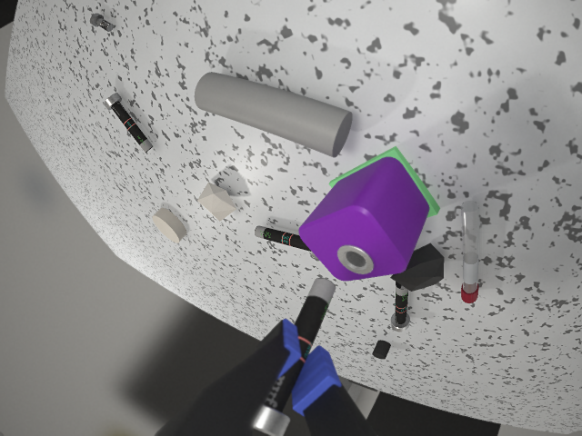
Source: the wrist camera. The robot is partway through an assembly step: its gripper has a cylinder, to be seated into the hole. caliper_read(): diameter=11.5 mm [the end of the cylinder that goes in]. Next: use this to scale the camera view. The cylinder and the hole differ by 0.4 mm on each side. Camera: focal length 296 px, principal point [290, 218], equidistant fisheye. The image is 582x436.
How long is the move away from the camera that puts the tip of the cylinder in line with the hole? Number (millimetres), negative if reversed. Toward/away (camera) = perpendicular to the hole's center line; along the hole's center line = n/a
2

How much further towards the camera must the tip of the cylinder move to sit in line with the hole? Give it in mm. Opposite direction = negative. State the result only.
-2

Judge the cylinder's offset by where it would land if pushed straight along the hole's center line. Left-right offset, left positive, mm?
6 mm

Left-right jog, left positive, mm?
-6 mm

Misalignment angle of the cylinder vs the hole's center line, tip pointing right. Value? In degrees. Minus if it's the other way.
-9

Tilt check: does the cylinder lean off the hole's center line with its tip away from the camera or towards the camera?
away

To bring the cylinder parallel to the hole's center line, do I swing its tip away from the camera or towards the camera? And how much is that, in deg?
5° towards

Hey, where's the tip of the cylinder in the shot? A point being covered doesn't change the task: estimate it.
[324, 285]

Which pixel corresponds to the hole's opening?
[354, 260]

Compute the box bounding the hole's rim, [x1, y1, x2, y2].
[344, 252, 364, 268]

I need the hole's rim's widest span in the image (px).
22

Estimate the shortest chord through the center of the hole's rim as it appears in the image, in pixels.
13

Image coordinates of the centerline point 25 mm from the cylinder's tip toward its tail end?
[306, 326]

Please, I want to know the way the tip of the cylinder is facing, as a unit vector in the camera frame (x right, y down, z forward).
[0.39, -0.64, 0.66]

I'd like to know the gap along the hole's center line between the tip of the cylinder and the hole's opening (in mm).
24

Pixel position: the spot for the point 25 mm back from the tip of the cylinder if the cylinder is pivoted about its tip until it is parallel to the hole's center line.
[298, 324]

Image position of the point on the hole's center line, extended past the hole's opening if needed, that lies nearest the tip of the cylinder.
[334, 293]

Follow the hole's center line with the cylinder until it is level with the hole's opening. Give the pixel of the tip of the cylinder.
[346, 253]
